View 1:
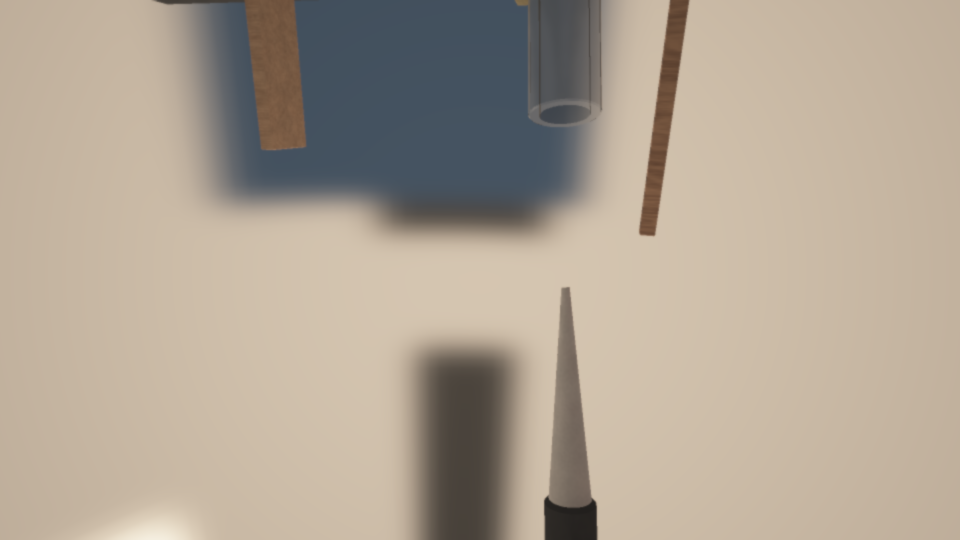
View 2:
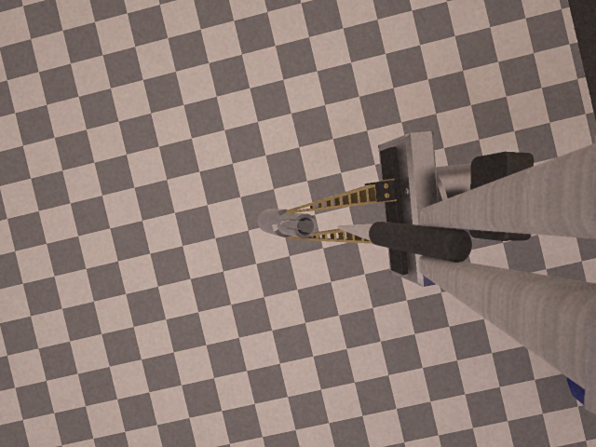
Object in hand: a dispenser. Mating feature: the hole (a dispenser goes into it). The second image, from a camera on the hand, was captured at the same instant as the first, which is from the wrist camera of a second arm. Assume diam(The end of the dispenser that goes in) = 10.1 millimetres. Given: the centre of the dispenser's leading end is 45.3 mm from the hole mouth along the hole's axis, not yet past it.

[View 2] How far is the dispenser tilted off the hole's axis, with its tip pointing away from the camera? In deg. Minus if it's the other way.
0

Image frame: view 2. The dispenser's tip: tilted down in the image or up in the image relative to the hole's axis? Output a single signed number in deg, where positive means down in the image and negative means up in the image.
-1

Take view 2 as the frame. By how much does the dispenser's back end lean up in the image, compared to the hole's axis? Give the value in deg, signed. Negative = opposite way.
-1

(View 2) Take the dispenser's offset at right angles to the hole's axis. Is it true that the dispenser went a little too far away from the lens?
Yes

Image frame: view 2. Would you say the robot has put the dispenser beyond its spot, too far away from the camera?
Yes

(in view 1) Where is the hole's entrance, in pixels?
(564,114)

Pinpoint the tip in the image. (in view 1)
(565,287)

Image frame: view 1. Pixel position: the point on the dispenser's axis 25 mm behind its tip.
(567,391)

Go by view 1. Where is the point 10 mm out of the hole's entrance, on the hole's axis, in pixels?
(565,152)

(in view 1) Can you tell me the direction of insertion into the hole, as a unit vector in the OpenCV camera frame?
[0.00, -1.00, 0.05]

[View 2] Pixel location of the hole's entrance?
(305,226)

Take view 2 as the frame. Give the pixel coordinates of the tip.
(338,227)

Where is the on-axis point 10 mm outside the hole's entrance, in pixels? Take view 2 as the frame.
(309,226)

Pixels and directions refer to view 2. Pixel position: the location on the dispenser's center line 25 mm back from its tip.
(356,229)

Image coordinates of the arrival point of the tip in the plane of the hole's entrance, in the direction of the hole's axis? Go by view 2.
(314,224)

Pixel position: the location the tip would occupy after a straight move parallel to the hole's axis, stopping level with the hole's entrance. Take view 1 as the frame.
(564,103)
